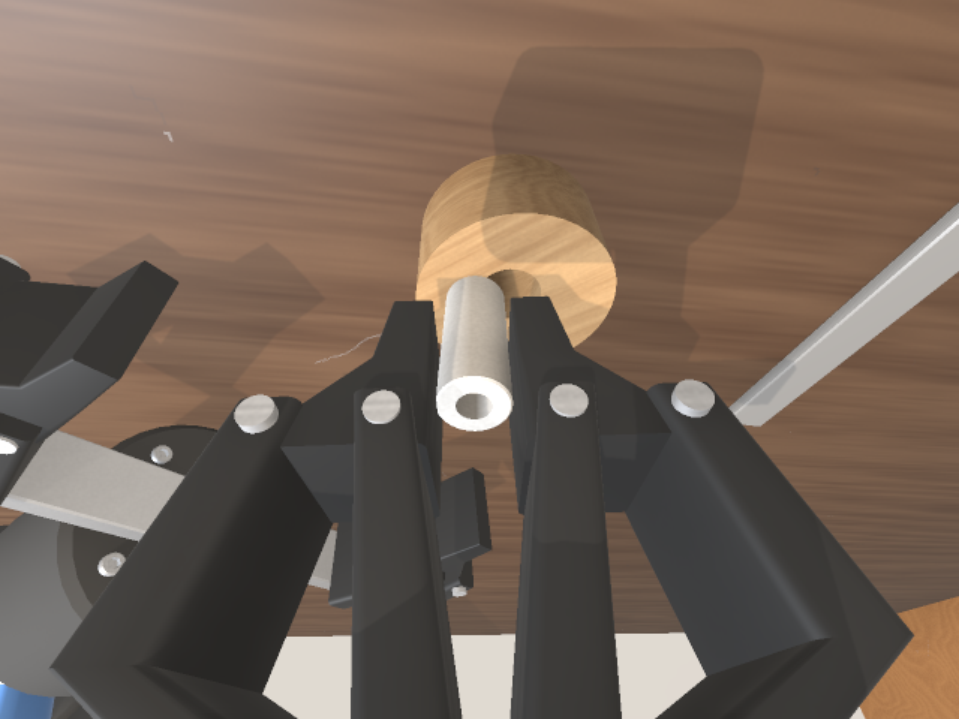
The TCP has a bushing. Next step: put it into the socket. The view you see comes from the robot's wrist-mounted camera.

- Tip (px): (475, 301)
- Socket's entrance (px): (508, 295)
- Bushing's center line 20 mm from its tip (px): (474, 361)
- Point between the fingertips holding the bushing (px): (473, 349)
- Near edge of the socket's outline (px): (507, 269)
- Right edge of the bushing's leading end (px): (504, 299)
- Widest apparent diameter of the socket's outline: 64 px
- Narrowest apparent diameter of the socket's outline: 48 px
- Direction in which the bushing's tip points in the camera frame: [0.00, -0.62, 0.78]
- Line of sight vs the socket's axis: 41 degrees
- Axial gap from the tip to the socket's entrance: 2 mm
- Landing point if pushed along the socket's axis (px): (475, 294)
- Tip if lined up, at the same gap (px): (509, 302)
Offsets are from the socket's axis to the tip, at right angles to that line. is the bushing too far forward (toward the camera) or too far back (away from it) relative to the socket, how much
too far forward, 1 mm
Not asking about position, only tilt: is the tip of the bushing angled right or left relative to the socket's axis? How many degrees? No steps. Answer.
Right, 1 degree
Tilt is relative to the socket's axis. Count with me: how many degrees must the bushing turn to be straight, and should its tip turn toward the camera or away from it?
10 degrees, toward the camera.
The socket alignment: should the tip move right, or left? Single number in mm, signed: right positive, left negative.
7
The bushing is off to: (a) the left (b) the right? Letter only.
a
